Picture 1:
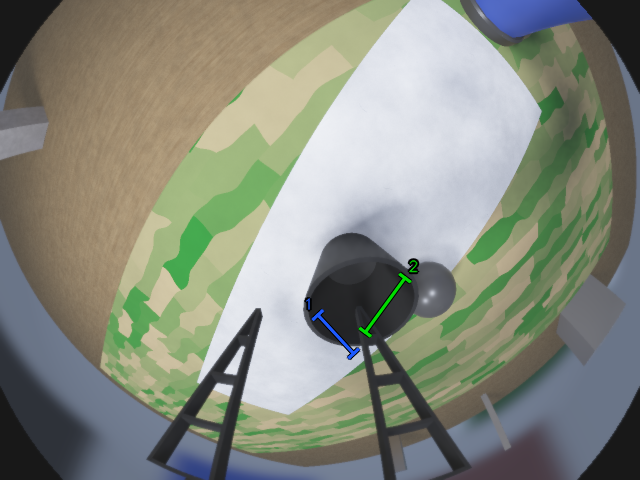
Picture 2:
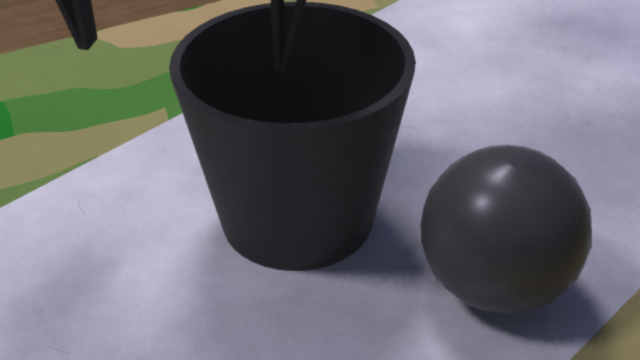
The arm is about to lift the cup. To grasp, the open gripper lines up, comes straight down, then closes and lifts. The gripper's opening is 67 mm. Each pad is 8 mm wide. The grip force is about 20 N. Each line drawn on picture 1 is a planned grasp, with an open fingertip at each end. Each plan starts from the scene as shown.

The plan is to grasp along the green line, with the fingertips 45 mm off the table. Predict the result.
A finger hits the cup on the way in.

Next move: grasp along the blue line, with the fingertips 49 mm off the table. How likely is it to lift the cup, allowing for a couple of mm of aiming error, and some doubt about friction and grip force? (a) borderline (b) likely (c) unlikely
c
